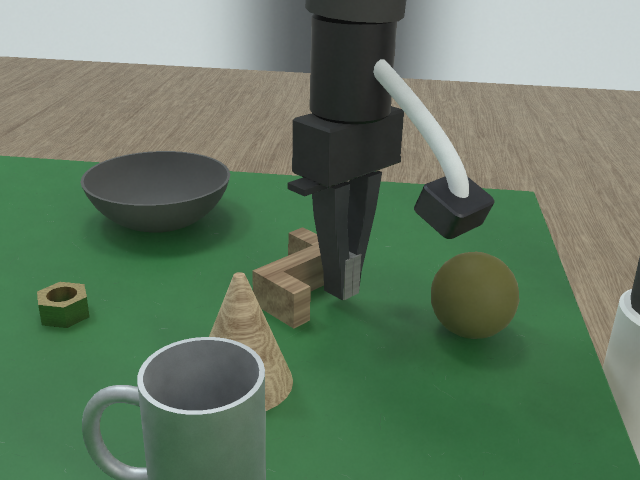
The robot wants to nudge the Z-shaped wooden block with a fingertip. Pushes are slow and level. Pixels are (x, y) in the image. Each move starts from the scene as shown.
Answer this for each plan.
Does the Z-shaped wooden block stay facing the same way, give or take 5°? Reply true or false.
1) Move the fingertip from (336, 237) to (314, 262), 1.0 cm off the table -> true
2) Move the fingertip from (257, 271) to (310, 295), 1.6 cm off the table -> false
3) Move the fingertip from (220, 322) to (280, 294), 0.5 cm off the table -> true
